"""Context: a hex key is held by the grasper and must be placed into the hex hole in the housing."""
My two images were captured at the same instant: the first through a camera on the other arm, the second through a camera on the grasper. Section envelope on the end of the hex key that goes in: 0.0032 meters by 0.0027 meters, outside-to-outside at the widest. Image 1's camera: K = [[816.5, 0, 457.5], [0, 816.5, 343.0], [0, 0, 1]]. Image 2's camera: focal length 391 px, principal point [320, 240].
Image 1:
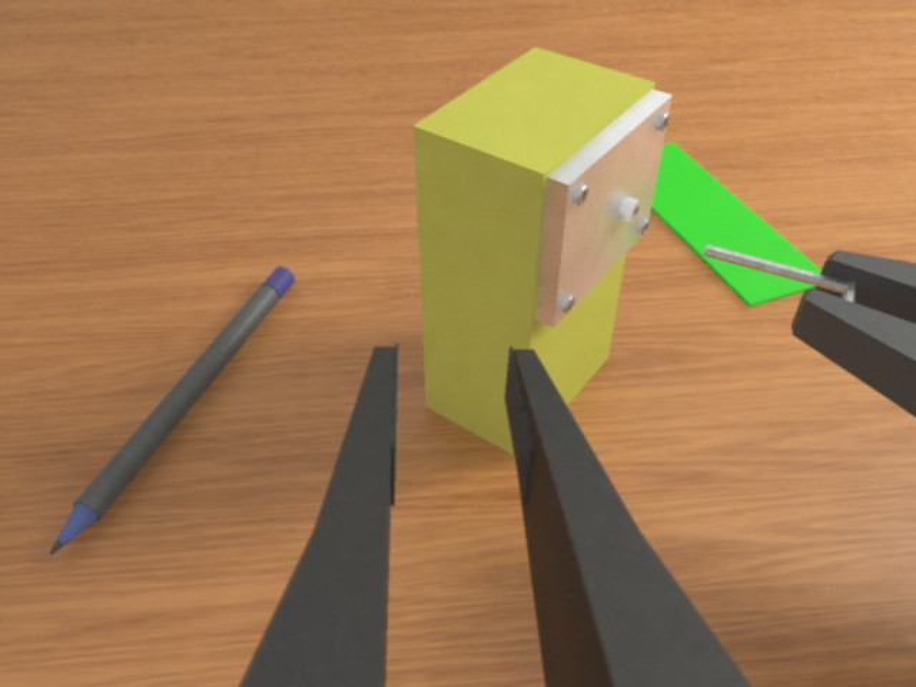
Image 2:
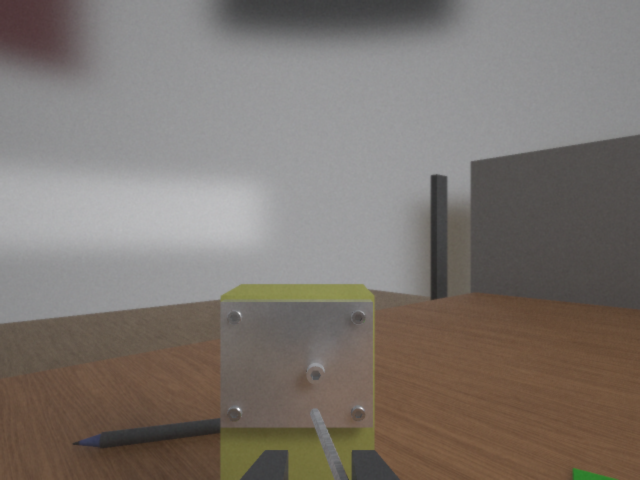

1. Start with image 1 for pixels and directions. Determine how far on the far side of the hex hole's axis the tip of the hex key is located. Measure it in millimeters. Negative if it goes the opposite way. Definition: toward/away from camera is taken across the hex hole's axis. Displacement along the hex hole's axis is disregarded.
2.2
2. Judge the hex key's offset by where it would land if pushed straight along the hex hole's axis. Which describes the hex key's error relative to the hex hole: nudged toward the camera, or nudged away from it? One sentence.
It's nudged away from the camera.
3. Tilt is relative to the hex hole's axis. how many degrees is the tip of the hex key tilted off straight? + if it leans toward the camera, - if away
+9.6°
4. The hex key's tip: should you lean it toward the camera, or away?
away
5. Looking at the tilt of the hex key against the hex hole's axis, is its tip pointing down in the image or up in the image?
Down
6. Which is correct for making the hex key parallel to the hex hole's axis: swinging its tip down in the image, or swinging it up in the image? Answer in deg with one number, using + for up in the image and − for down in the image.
5.9
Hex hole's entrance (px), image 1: [635, 212]
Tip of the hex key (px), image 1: [704, 250]
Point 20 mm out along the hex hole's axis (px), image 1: [701, 236]
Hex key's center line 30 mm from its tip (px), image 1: [817, 280]
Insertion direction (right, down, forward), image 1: [-0.81, -0.40, 0.43]
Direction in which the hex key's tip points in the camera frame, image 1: [-0.91, -0.30, 0.30]
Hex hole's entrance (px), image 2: [315, 375]
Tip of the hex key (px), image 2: [314, 412]
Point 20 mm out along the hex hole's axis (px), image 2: [314, 397]
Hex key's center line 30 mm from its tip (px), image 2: [338, 471]
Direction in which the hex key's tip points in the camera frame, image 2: [-0.19, -0.02, 0.98]
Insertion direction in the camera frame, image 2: [0.00, 0.00, 1.00]
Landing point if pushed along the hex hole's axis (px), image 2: [315, 386]
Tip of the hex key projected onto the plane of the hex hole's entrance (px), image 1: [633, 223]
